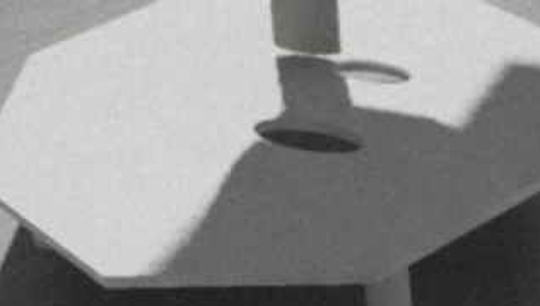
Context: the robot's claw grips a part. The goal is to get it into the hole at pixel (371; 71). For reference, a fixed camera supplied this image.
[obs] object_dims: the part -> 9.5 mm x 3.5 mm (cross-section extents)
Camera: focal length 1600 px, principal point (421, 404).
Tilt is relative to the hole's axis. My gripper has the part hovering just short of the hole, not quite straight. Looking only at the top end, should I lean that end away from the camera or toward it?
Toward the camera.
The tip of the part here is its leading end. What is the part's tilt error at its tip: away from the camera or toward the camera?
The tip is off by 4° toward the camera.
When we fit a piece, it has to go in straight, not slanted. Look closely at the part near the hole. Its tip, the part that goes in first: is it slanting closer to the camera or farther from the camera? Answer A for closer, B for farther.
A
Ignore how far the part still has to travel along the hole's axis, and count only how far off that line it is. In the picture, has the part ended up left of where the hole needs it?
Yes
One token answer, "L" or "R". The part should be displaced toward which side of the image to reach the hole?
R
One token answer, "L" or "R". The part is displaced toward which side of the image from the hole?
L
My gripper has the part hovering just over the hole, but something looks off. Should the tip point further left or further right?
Further right.
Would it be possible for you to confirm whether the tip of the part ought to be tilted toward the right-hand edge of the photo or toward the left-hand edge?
It ought to be tilted toward the right-hand edge.
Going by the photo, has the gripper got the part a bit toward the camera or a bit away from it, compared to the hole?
A bit away from the camera, 5 mm.
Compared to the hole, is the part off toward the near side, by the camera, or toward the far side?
Toward the far side, 5 mm.
